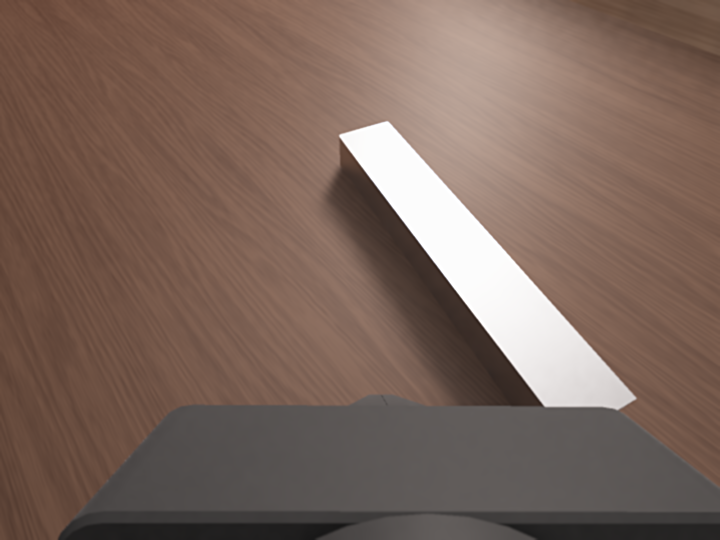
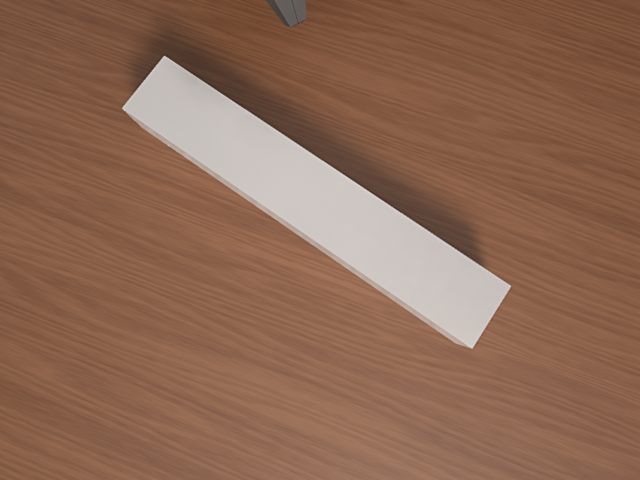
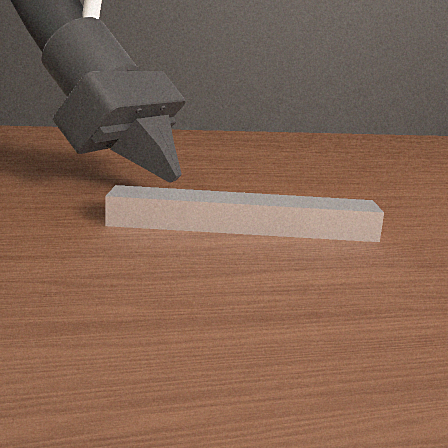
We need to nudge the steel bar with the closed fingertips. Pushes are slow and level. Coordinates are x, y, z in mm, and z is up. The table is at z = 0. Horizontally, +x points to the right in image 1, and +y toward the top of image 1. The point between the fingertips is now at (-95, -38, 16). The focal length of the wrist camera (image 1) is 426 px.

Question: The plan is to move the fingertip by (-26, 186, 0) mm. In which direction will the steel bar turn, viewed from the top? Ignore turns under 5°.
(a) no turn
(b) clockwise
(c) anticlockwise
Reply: a

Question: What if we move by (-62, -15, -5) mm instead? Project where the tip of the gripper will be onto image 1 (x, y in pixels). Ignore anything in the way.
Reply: (202, 452)
